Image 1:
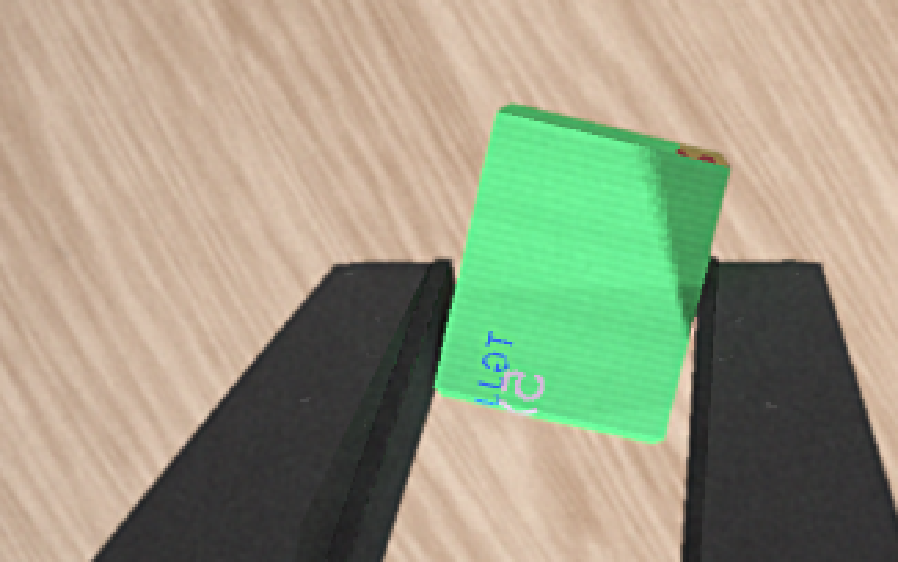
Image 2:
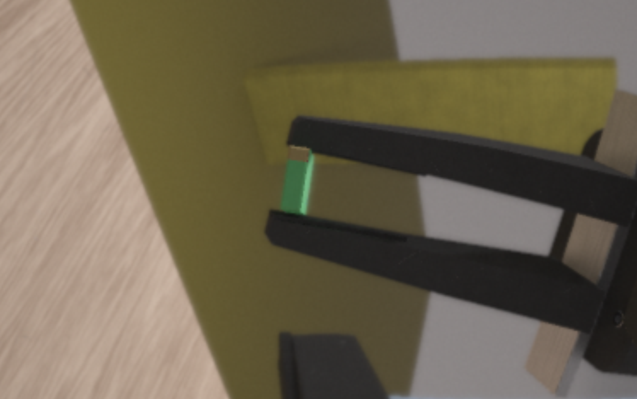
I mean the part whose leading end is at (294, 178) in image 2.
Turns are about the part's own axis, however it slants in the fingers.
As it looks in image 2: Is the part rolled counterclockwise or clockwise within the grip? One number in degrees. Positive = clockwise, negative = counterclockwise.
-7

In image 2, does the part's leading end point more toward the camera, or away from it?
Toward
